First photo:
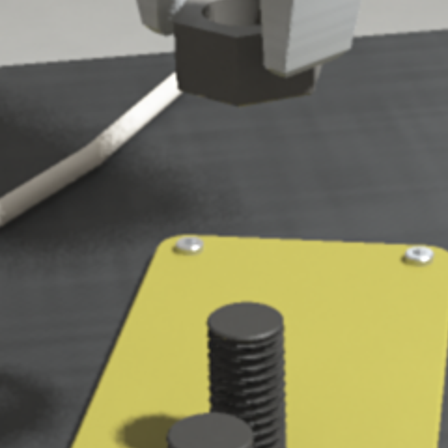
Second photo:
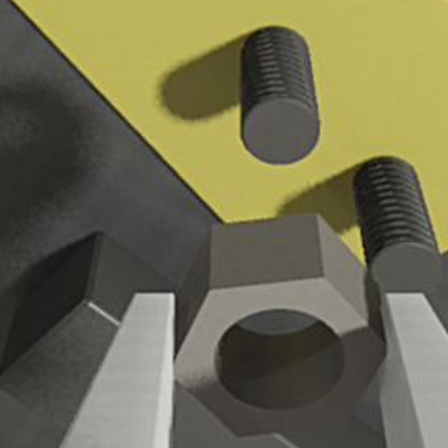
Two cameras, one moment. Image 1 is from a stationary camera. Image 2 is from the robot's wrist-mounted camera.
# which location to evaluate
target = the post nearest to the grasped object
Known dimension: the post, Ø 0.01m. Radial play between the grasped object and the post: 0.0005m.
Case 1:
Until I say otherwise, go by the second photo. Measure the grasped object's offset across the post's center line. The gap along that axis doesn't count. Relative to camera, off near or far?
Near

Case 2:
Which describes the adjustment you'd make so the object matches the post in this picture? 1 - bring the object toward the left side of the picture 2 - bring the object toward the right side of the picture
2

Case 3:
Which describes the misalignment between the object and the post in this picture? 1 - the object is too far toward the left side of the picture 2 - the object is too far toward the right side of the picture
1

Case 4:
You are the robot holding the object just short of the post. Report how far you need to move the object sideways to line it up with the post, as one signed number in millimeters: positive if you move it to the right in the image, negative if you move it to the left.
+1.6 mm
